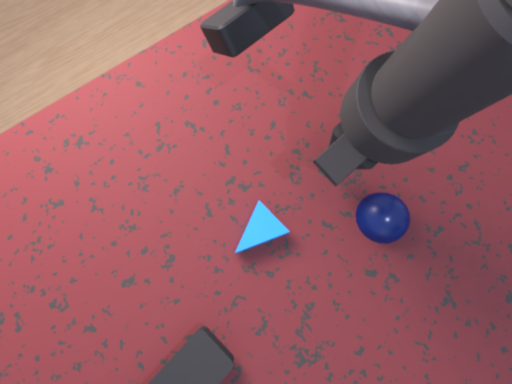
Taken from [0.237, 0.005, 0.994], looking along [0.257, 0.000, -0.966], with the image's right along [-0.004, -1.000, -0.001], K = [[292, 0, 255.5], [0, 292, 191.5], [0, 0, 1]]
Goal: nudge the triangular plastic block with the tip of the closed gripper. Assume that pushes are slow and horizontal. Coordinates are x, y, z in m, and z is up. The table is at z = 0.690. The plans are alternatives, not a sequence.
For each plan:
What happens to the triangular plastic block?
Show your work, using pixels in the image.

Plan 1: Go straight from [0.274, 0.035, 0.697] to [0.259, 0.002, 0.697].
Center of mass: [261, 228]
Path: [227, 232] to [259, 246]
Looking along the push, its line passes 0.017 m right of the center of mass.
Pushing on the right turns it counterclockwise.
Answer: It slides, and turns counterclockwise by about 55° (seen from above).

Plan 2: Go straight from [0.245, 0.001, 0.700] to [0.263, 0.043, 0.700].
Center of mass: [261, 228]
Path: [260, 262] to [219, 243]
Looking along the push, its line passes 0.030 m left of the center of mass.
Pushing on the left turns it clockwise.
Answer: It slides, and turns clockwise by about 25° (seen from above).
